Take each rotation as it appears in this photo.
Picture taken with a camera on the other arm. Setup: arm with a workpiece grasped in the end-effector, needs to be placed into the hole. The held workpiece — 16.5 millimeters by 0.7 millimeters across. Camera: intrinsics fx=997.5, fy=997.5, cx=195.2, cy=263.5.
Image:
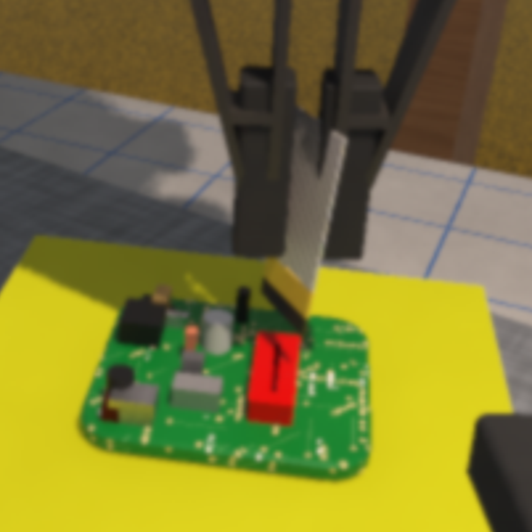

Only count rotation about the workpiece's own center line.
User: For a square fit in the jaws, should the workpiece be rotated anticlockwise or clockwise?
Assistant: Clockwise
